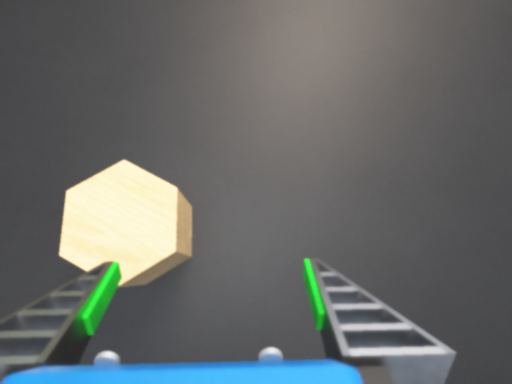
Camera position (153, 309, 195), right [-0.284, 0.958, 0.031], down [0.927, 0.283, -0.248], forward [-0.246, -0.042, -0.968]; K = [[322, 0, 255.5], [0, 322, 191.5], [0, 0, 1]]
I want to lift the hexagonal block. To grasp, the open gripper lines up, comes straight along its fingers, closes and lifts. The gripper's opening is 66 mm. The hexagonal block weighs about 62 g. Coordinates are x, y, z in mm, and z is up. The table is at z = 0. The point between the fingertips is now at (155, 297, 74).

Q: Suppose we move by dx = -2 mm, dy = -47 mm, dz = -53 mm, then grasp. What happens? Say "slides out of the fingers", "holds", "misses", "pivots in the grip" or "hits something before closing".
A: holds
